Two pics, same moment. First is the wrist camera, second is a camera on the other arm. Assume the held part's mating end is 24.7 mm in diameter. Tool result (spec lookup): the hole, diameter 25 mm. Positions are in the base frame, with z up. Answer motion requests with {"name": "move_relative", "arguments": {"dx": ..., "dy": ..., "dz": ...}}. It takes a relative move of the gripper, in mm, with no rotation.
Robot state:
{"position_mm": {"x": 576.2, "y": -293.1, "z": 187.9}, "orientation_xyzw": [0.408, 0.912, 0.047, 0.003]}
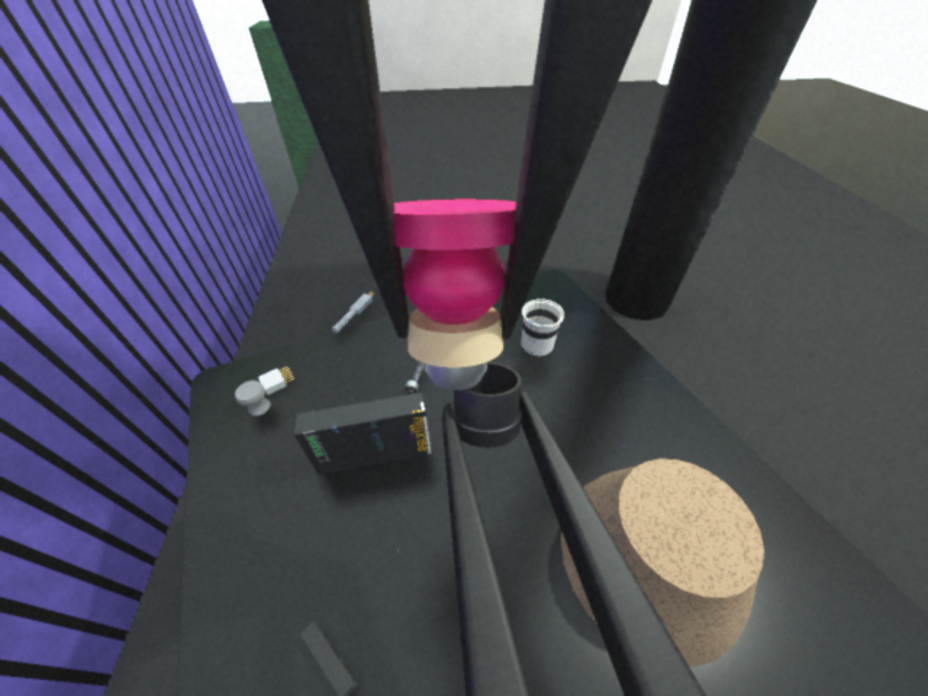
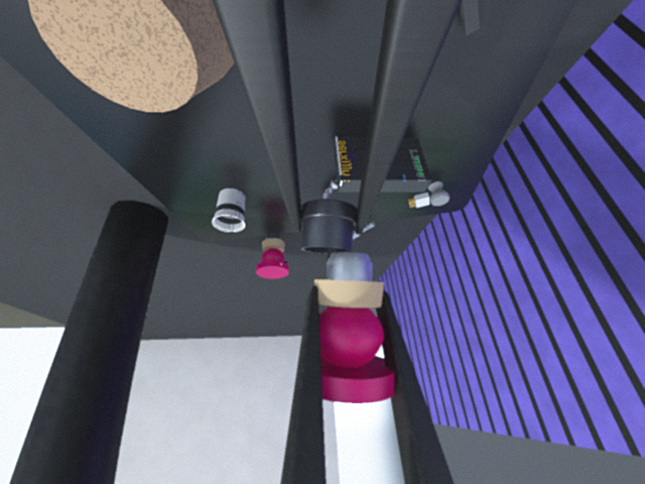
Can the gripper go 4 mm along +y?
{"name": "move_relative", "arguments": {"dx": 0.0, "dy": 4.0, "dz": 0.0}}
